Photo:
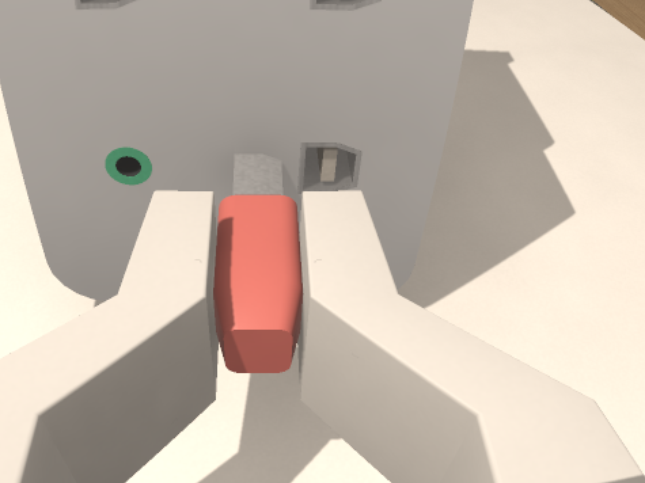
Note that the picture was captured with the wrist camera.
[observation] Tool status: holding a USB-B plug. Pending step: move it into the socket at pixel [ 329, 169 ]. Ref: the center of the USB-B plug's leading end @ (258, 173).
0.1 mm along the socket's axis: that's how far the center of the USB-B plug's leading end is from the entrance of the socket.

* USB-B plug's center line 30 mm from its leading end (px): (258, 324)
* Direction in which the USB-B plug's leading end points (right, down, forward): [0.00, -0.60, 0.80]
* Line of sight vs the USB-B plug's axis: 39 deg
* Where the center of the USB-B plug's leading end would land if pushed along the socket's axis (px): (258, 172)
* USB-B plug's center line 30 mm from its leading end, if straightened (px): (258, 324)
